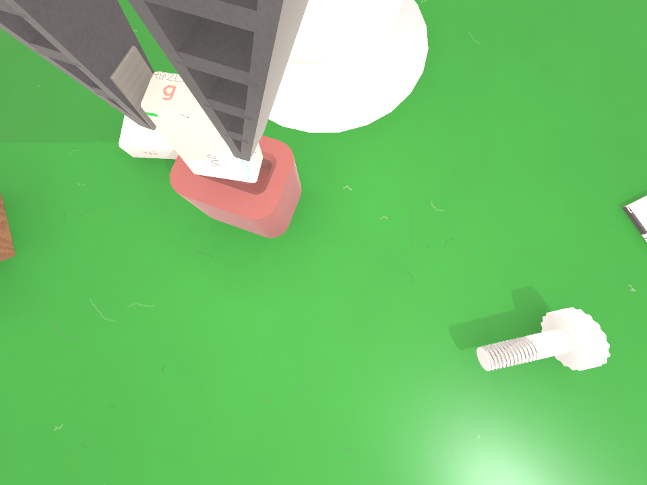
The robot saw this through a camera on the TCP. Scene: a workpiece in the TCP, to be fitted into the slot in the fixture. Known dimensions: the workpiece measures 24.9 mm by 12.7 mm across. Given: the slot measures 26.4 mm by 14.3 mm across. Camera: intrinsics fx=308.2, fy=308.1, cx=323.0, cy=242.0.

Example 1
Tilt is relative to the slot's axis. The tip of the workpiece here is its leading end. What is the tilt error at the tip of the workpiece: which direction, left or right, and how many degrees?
Left, 2°
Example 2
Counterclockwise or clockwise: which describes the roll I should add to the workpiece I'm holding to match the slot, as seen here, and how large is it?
Clockwise, 10°.
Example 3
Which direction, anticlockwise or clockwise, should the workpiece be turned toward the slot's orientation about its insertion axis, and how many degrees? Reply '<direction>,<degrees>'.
clockwise,10
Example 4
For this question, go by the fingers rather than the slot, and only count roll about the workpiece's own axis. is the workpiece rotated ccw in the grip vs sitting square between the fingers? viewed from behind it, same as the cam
yes
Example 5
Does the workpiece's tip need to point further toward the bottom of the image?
No
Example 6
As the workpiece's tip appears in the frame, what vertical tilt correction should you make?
Tip tilted up
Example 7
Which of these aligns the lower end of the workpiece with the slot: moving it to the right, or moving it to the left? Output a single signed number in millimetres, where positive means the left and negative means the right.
-1
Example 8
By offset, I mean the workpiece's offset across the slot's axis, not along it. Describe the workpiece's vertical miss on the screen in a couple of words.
Too far down
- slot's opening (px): x=236, y=165
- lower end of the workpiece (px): x=228, y=164
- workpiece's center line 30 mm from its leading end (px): x=197, y=108
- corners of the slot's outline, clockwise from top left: x=213, y=139, x=273, y=159, x=259, y=191, x=198, y=170
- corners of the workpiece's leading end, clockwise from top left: x=201, y=145, x=263, y=154, x=256, y=183, x=191, y=173
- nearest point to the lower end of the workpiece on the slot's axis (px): x=231, y=158
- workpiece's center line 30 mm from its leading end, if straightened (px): x=194, y=116
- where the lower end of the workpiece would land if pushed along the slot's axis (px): x=233, y=170
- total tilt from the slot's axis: 6°
